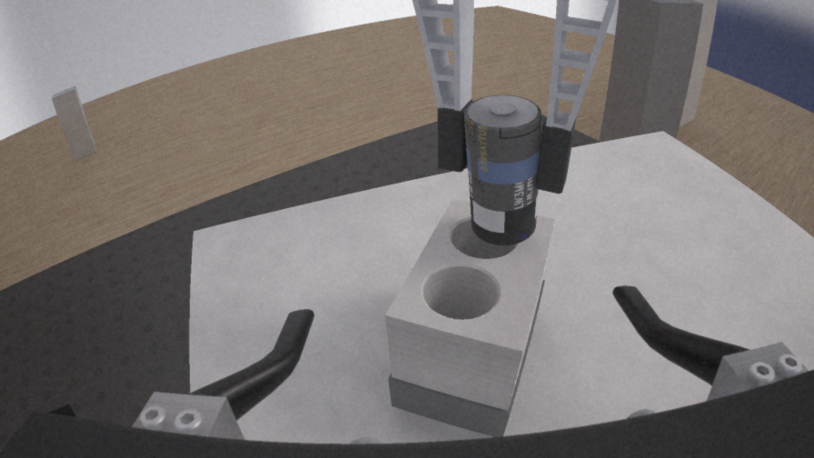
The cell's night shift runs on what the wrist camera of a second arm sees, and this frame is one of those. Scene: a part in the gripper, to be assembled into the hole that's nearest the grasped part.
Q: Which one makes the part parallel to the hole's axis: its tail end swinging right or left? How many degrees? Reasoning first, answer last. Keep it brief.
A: Tip at [503, 223]
50 mm back along its center line: [502, 110]
If it were straight, that would be at [514, 105]
The difference has a component of 11.9 px left
At about 2.96 px/mm, that's 11.9 / 2.96 = 4.0 mm
Its tail end leans asin(4.0 / 50) = 5° that way, so its tip points right
Answer: 5° right

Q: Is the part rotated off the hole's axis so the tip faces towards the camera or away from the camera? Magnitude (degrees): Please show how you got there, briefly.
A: If it were straight, the part would be seen about 54° from end-on
It's seen about 49° from end-on
Its tail end leans 54 - 49 = 5° towards the camera, so its tip points away from the camera
Answer: 5° away

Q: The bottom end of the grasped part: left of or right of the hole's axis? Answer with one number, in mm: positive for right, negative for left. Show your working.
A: Tip at [503, 223], hole at [483, 235]
Gap along the axis ≈ 6.1 mm
Pushed straight in, it lands at [502, 235]
Its miss has a component of 18.4 px right
Scale that way ≈ 2.46 px/mm
Offset = 18.4 / 2.46 = 7.5 mm
Answer: +7.5
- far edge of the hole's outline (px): [486, 216]
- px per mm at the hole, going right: 2.5
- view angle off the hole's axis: 52°
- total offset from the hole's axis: 7.6 mm
